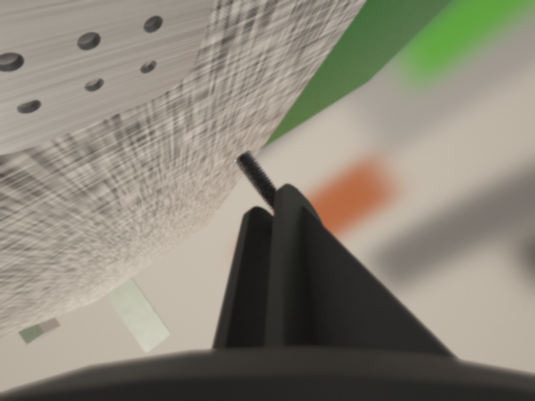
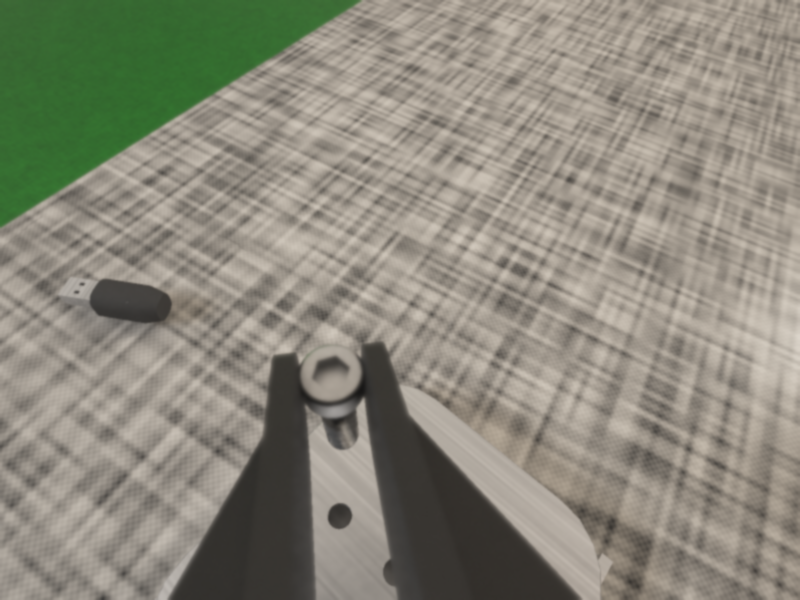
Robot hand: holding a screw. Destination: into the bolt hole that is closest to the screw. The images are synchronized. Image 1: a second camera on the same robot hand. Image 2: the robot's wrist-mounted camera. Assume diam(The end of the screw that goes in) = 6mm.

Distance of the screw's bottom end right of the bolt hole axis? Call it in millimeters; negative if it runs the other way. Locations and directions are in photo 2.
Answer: 2.0

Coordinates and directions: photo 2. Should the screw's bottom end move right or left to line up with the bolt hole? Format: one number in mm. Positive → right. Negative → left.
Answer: -2.0

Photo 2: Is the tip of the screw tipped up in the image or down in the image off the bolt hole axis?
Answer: up

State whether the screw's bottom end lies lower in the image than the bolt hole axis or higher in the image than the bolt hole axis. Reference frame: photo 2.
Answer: higher

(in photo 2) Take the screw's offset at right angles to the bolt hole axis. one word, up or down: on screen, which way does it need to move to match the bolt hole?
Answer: down
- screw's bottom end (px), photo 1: [241, 155]
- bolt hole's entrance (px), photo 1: [153, 24]
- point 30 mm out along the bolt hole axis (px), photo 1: [213, 108]
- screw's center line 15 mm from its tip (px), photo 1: [271, 195]
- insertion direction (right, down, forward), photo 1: [-0.58, -0.82, 0.01]
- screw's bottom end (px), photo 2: [343, 434]
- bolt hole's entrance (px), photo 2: [339, 515]
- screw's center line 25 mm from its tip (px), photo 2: [332, 379]
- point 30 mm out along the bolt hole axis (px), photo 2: [334, 482]
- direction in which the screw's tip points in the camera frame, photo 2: [-0.04, 0.54, 0.84]
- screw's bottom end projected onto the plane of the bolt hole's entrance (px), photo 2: [348, 497]
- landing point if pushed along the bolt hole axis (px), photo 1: [156, 35]

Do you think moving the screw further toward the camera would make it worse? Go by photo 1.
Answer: No

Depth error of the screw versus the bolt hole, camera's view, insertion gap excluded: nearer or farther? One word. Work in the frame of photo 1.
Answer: farther
